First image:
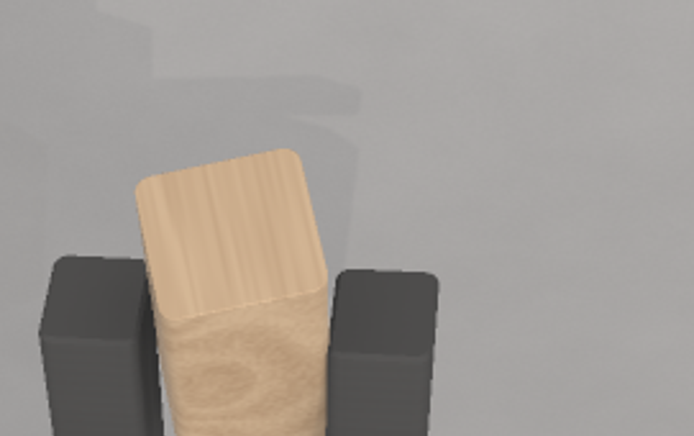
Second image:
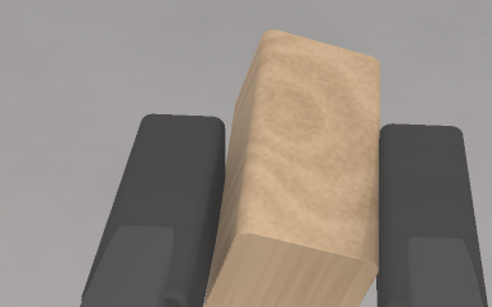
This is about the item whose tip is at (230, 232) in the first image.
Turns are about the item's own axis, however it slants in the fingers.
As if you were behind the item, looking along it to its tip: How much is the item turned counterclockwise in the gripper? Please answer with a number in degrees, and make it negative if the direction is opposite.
-17
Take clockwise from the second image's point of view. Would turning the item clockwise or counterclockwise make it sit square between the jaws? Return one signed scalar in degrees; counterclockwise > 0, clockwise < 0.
17
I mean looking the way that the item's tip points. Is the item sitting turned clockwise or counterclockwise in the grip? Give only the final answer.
Clockwise
